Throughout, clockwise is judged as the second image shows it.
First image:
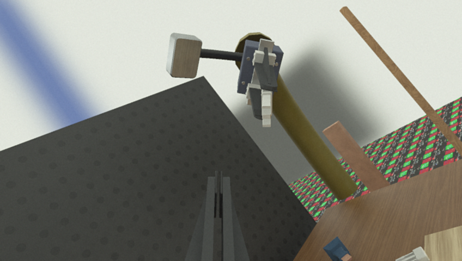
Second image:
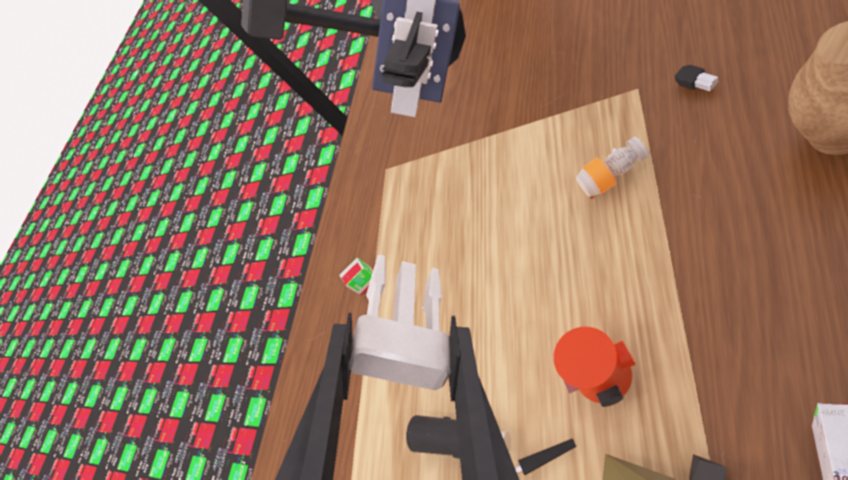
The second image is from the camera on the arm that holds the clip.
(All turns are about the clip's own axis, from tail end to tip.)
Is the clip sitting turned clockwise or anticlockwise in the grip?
Clockwise

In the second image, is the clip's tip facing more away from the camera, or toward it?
Away
